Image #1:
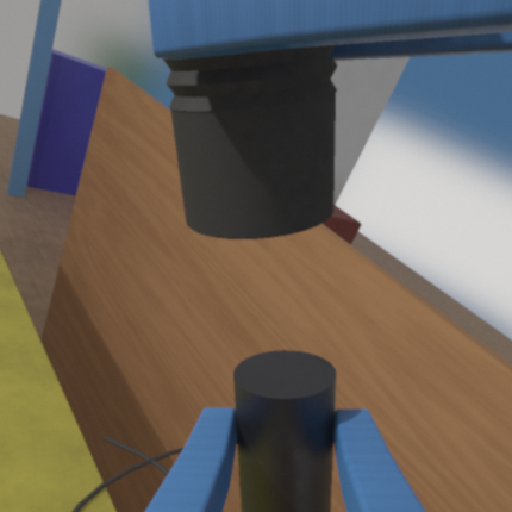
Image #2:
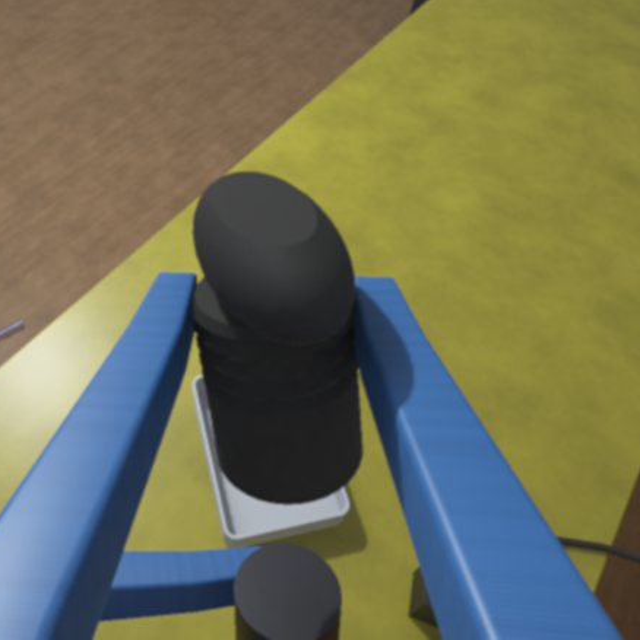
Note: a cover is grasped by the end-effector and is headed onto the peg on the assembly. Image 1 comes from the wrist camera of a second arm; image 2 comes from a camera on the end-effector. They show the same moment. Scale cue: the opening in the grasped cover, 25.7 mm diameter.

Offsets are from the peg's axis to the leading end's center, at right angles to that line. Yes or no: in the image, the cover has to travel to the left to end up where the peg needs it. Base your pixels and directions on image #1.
No
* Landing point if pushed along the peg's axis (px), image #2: (286, 568)
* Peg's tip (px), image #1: (284, 372)
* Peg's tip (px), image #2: (287, 589)
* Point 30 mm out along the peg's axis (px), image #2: (289, 487)
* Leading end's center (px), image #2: (288, 447)

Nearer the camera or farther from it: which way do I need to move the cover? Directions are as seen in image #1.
Nearer the camera.

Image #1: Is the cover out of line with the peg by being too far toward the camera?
No
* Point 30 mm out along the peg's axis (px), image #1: (283, 244)
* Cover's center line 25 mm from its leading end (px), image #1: (250, 76)
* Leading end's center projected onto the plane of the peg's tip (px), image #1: (263, 369)
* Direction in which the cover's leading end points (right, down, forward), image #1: [0.09, 0.85, 0.53]
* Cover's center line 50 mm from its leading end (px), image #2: (263, 231)

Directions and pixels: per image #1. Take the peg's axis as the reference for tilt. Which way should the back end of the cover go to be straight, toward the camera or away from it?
Away from the camera, by 6°.

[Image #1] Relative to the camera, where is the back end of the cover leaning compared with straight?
Toward the camera
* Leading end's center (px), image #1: (259, 214)
